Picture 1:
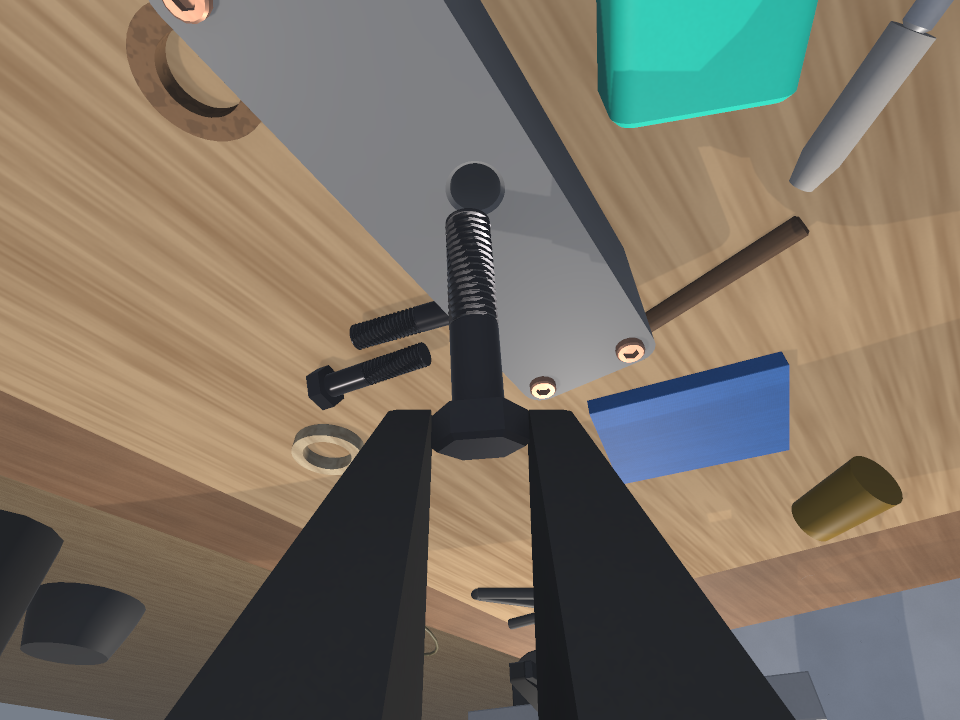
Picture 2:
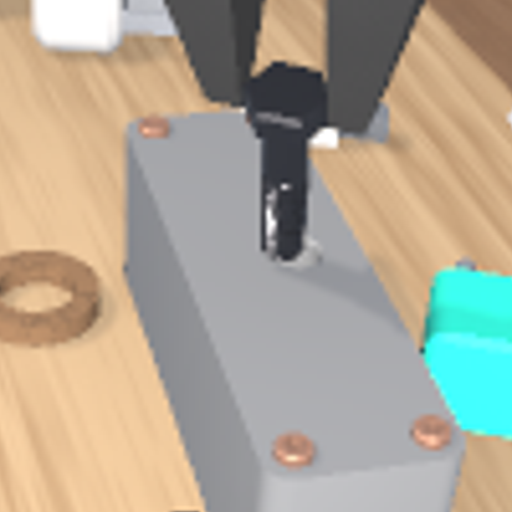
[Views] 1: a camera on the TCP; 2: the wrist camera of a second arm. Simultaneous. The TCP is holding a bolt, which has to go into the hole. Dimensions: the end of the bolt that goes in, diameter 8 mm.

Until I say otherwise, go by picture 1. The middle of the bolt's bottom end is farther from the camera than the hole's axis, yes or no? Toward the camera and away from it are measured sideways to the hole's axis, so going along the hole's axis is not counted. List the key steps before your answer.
Picture 1: leading end at (467, 222), hole at (475, 189)
Picture 2: leading end at (282, 244), hole at (295, 250)
Let g be the gap along the axis, d the offset away from picture 1's camera, and s the offset to the right in picture 1
s ≈ -1.2 mm
In picture 1 it looks 5.4 mm out along the axis: 0.47 g + 0.88 d + 0.01 s = 5.4
In picture 2 it looks 0.8 mm out along the axis: 0.82 g - 0.55 d - 0.16 s = 0.8
Solving: g = 3.6 mm, d = 4.2 mm
=> yes
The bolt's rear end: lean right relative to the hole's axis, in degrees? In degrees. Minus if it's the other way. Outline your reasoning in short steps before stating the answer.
Leading end at (467, 222)
30 mm back along its center line: (477, 381)
If it were straight, that would be at (463, 341)
The difference has a component of 14.3 px right
At about 7.04 px/mm, that's 14.3 / 7.04 = 2.0 mm
Its rear end leans asin(2.0 / 30) = 4° that way, so its leading end points left
=> 4
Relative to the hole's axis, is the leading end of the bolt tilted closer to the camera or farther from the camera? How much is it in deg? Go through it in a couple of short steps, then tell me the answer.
If it were straight, the bolt would be seen about 31° from end-on
It's seen about 50° from end-on
Its rear end leans 50 - 31 = 19° farther from the camera, so its leading end points closer to the camera
=> closer, 19°
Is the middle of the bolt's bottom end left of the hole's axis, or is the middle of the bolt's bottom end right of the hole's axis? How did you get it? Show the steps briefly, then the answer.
Leading end at (467, 222), hole at (475, 189)
Gap along the axis ≈ 3.6 mm
Pushed straight in, it lands at (467, 211)
Its miss has a component of 6.8 px left
Scale that way ≈ 5.7 px/mm
Offset = 6.8 / 5.7 = 1.2 mm
=> left
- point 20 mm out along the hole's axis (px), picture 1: (474, 257)
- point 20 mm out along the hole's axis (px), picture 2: (304, 155)
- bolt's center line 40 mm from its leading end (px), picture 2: (288, 92)
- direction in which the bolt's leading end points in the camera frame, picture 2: [0.10, 0.45, 0.89]
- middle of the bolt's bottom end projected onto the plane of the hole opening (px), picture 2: (281, 261)
